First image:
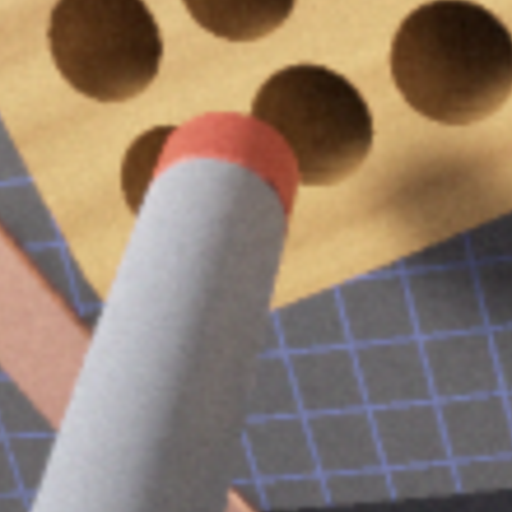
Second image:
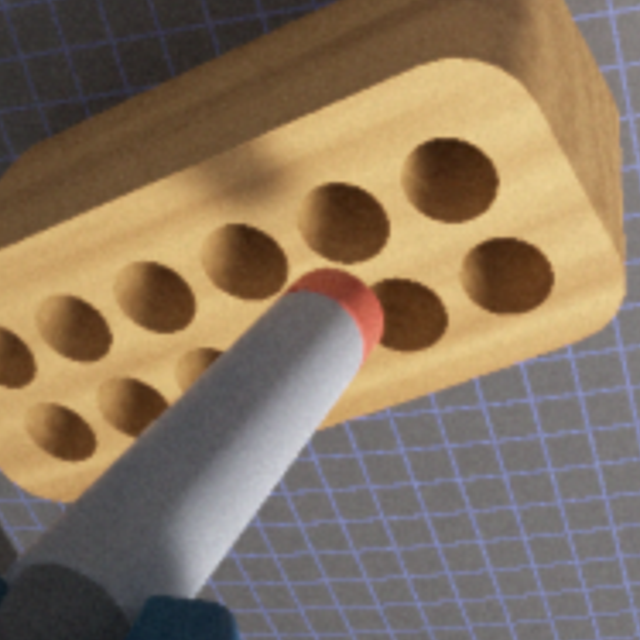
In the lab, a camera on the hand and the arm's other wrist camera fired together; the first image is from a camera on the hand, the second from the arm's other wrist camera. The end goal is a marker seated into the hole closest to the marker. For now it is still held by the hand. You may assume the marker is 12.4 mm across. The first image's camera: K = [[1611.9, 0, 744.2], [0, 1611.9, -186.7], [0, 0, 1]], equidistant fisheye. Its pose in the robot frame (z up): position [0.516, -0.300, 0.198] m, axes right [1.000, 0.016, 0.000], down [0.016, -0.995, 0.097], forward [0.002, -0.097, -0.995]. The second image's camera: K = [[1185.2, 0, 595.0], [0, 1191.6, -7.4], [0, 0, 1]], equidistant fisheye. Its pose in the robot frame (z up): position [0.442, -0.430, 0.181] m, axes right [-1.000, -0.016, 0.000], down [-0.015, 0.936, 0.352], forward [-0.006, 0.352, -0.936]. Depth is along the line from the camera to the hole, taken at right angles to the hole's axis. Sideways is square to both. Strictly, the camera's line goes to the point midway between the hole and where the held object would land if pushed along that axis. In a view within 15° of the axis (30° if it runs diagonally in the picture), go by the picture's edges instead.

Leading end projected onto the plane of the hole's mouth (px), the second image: [361, 234]
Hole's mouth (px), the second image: [342, 224]
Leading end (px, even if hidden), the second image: [336, 312]
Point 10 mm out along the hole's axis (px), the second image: [328, 265]
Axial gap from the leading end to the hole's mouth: 18 mm
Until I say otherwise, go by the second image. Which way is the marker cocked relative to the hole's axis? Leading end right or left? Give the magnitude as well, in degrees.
Right, 11.0°
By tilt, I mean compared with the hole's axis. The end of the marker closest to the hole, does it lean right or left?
It leans right.
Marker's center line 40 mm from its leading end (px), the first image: [144, 464]
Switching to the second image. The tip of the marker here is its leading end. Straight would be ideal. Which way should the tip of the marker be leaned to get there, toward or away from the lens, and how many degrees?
Toward the lens, 10.3°
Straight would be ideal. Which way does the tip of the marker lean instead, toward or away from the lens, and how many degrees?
Away from the lens, 10.3°
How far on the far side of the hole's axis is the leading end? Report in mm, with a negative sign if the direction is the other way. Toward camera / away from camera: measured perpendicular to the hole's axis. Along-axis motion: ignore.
1
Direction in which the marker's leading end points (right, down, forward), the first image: [-0.12, -0.32, 0.94]
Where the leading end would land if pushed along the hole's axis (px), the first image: [286, 110]
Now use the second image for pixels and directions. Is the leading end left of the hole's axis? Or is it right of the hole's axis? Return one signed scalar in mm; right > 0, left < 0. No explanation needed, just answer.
3
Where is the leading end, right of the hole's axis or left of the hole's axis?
Right
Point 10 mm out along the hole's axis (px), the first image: [283, 155]
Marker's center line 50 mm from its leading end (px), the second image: [154, 525]
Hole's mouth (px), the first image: [310, 125]
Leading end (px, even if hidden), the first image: [232, 165]
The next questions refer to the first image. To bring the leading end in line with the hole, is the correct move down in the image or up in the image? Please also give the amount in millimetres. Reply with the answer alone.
Down, 1 mm
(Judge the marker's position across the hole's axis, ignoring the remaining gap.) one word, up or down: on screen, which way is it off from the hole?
up
